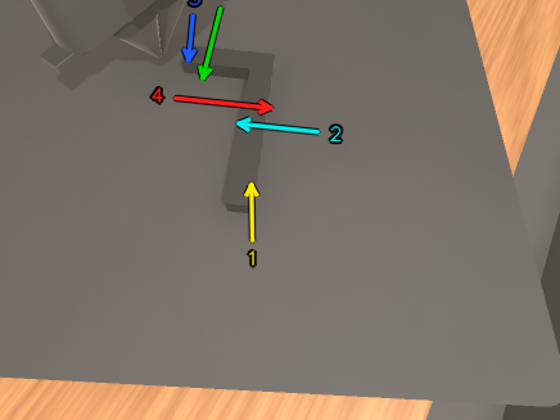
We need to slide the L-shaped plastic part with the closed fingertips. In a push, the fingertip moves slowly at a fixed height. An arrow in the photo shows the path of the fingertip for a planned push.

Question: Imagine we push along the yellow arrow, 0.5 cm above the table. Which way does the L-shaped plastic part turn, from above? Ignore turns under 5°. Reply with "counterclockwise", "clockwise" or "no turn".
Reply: no turn
